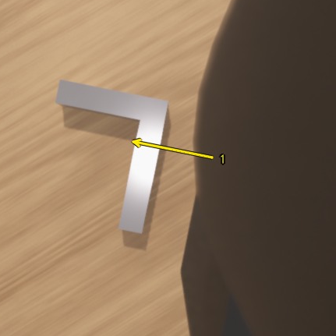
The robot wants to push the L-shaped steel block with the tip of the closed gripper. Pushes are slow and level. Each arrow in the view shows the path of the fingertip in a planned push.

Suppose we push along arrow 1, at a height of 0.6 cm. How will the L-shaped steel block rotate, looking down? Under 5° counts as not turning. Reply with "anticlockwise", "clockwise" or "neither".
neither
